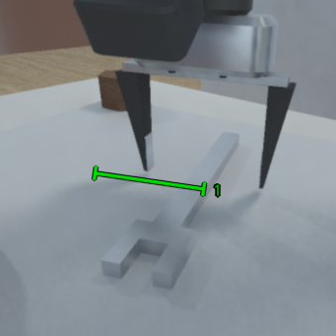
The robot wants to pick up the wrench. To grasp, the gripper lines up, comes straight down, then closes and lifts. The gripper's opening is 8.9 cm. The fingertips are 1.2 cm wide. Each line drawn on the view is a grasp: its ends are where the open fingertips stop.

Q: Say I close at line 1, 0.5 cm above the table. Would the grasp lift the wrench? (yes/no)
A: no
